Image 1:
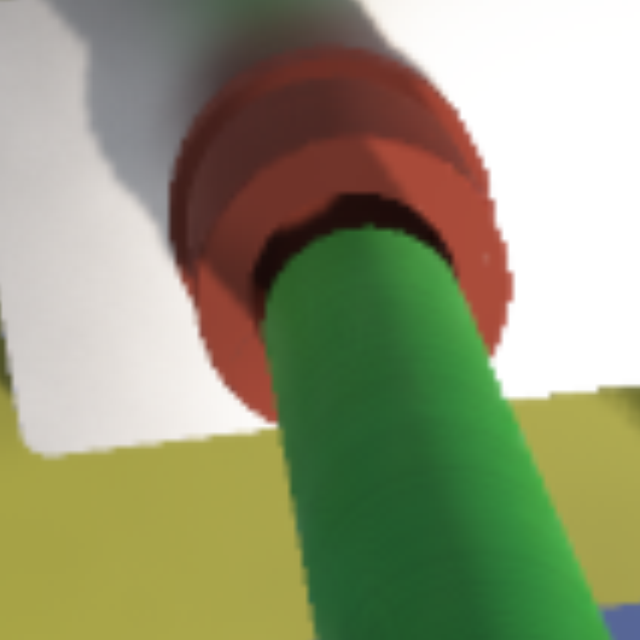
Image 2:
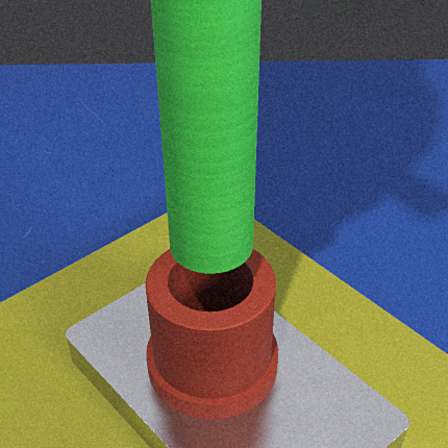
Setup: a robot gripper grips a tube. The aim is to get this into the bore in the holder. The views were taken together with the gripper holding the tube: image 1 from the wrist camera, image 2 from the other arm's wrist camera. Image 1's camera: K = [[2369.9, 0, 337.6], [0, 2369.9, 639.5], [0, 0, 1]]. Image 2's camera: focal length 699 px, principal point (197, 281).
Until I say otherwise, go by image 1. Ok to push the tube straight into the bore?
Yes. It's lined up and straight, so guide it straight in.

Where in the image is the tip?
(365, 327)

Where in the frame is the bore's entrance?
(354, 295)

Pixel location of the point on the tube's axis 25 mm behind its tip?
(391, 415)

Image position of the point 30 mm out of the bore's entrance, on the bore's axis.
(383, 395)

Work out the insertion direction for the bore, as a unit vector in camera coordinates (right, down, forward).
[-0.08, -0.43, 0.90]

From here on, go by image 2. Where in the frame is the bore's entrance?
(210, 280)

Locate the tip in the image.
(211, 244)

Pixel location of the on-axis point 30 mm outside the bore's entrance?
(208, 183)

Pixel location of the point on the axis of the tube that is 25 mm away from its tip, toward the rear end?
(209, 157)

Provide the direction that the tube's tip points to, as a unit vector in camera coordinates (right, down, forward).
[0.03, 0.71, 0.71]

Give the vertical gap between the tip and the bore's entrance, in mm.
11.7

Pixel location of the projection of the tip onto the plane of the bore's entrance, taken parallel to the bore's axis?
(212, 279)

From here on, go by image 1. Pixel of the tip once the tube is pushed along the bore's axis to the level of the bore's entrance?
(354, 291)
